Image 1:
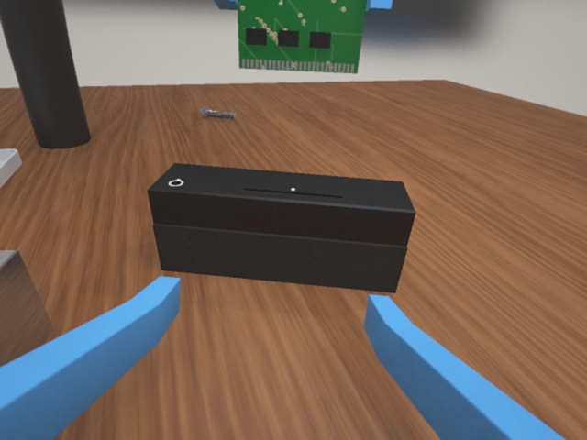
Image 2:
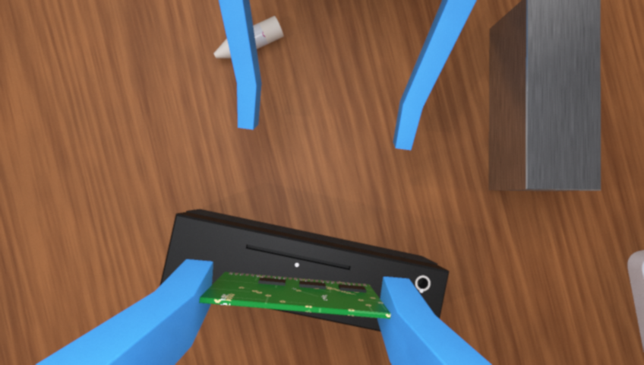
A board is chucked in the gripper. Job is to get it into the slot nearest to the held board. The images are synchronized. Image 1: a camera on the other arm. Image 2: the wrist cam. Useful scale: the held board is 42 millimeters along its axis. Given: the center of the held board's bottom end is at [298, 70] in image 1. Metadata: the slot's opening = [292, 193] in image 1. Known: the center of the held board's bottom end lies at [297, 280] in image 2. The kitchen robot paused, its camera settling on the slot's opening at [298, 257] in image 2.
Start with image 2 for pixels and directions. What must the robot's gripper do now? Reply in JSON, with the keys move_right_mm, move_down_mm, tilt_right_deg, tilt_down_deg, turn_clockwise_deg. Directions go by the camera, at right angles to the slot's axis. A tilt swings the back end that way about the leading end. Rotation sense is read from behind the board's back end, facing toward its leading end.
{"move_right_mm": 0.0, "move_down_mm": 0.1, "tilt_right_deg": 0, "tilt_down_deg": 0, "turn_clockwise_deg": 7}
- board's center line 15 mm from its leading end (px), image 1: [300, 34]
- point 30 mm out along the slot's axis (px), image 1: [295, 140]
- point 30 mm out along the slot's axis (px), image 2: [298, 266]
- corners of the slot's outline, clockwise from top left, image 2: [246, 244], [350, 266], [349, 270], [246, 248]
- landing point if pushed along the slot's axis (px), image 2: [298, 257]
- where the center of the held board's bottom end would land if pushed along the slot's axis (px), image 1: [292, 193]
